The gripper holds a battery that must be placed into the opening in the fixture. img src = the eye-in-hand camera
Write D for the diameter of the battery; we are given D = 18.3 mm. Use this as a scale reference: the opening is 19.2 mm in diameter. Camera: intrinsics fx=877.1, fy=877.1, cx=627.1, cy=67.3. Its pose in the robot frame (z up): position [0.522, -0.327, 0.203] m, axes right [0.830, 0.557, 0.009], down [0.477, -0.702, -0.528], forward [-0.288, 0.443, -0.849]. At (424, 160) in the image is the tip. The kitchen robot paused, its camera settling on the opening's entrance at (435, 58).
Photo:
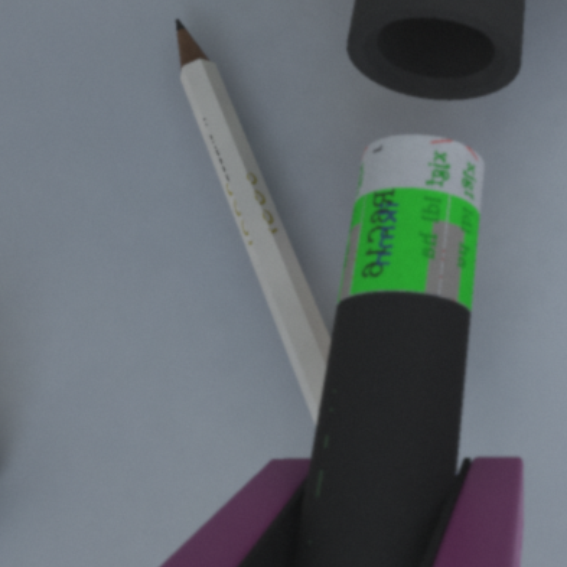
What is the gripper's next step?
It's lined up and straight, so push it straight in.

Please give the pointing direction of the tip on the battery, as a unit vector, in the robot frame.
[-0.56, 0.83, 0.00]

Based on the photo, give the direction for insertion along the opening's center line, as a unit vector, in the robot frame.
[-0.56, 0.83, 0.00]
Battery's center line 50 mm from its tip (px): (376, 525)
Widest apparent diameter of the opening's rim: 119 px
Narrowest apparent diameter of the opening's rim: 61 px
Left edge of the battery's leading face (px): (363, 154)
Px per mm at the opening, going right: 6.2
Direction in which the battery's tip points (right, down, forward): [-0.01, -0.85, 0.53]
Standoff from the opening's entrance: 18.5 mm
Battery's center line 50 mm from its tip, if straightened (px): (378, 526)
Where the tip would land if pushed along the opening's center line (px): (437, 58)
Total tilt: 0.2°
